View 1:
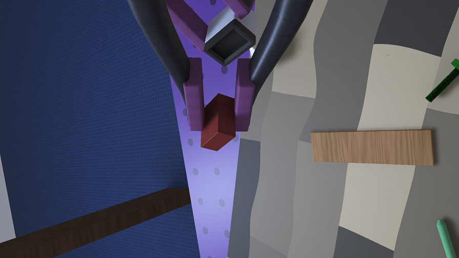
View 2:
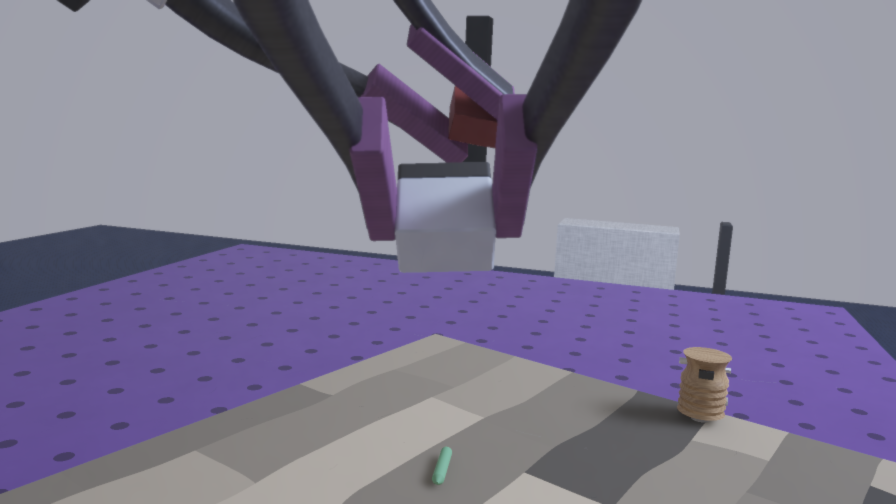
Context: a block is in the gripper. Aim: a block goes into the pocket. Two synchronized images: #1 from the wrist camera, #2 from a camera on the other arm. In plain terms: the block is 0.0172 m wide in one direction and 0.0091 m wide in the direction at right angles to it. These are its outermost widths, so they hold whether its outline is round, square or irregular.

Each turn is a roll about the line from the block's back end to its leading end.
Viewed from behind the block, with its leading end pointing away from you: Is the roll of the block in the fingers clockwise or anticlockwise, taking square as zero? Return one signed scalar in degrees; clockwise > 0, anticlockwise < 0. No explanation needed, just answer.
29

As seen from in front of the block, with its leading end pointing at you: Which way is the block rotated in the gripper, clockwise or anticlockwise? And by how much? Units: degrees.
anticlockwise, 29°
